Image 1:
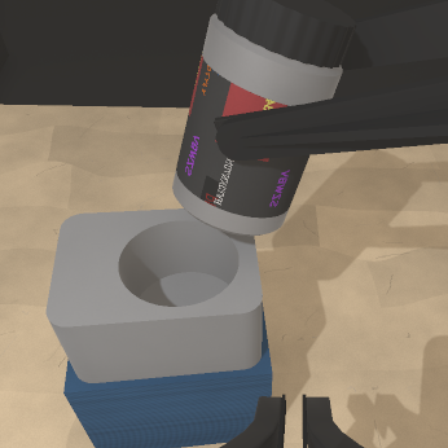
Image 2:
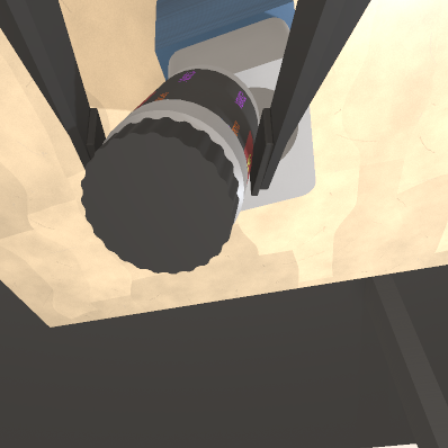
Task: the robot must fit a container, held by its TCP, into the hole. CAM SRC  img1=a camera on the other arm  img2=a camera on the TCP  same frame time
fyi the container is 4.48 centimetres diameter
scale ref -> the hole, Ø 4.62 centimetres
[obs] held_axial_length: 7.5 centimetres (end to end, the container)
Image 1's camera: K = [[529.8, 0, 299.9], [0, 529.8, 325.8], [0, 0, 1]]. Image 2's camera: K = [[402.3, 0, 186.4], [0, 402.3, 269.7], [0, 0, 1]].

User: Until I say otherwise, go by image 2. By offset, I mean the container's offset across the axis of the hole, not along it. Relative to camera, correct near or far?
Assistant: Far

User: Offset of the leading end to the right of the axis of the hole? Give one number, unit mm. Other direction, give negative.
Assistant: -17.4

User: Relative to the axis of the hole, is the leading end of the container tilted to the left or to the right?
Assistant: Right

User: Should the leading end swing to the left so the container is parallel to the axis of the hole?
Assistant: Yes

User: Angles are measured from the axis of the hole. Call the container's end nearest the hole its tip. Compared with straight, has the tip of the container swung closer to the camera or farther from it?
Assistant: farther
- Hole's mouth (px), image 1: (179, 260)
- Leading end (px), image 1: (228, 204)
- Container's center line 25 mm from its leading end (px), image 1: (247, 146)
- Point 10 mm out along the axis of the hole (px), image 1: (176, 242)
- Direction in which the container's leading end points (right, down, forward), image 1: [-0.35, 0.72, 0.61]
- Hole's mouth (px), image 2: (247, 135)
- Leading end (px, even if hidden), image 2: (205, 123)
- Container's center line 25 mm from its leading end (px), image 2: (192, 145)
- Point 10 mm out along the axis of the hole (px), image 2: (250, 148)
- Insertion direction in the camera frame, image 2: [-0.03, -0.79, 0.61]
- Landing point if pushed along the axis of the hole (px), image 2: (203, 106)
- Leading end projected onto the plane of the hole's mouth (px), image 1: (230, 230)

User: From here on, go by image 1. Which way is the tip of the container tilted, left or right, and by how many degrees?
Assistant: Left, 18 degrees

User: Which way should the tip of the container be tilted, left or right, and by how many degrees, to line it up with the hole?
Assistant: Right, 18 degrees

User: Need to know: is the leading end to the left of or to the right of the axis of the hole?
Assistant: Right

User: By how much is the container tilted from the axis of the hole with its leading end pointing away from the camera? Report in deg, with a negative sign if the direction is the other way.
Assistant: -9

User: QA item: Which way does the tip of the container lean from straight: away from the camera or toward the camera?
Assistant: The tip leans 9° toward the camera.
